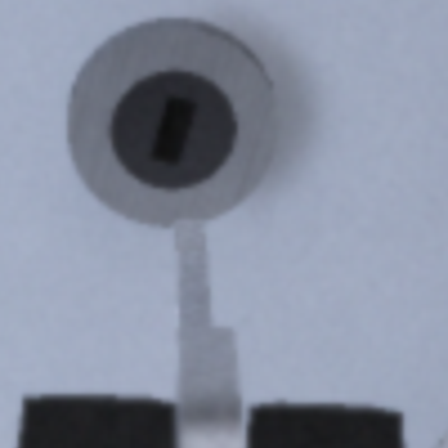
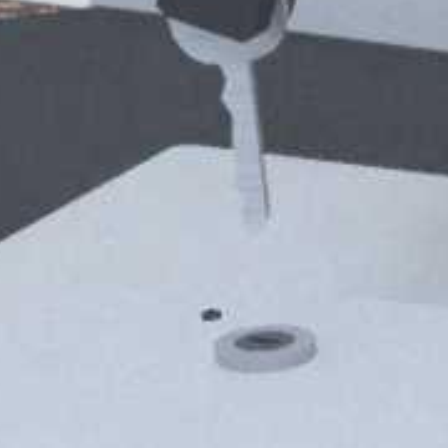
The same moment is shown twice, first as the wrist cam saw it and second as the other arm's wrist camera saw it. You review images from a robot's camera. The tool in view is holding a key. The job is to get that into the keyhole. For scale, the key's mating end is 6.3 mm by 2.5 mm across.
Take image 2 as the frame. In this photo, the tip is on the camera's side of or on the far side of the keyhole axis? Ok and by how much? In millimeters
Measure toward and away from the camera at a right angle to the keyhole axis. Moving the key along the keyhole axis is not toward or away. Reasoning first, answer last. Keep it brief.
Image 2: tip at (255, 232), keyhole at (264, 341)
Image 1: tip at (188, 230), keyhole at (173, 131)
Let g be the gap along the axis, d the offset away from image 2's camera, and s the offset to the right in image 2
s ≈ 0.0 mm
In image 2 it looks 20.9 mm out along the axis: 0.95 g + 0.32 d = 20.9
In image 1 it looks -0.1 mm across the axis (right is positive): 0.98 d + 0.19 s = -0.1
Solving: g = 22.0 mm, d = -0.1 mm
=> camera's side, 0.1 mm
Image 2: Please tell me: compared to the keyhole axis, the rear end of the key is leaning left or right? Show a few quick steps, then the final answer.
Tip at (255, 232)
30 mm back along its center line: (235, 75)
If it were straight, that would be at (241, 74)
The difference has a component of 6.2 px left
At about 5.43 px/mm, that's 6.2 / 5.43 = 1.1 mm
Its rear end leans asin(1.1 / 30) = 2° that way, so its tip points right
=> left
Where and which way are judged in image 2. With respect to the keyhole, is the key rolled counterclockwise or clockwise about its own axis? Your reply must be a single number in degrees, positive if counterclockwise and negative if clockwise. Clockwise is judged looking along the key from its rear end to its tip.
+16
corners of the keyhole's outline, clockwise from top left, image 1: (168, 95), (198, 102), (178, 166), (149, 158)
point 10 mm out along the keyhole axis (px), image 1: (180, 172)
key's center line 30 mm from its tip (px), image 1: (199, 405)
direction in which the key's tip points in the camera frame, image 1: [-0.02, -0.50, 0.87]
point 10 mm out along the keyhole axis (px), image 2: (260, 292)
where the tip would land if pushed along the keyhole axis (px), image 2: (264, 341)
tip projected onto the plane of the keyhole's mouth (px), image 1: (172, 131)
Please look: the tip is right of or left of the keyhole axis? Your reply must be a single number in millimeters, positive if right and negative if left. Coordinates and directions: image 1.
-0.1
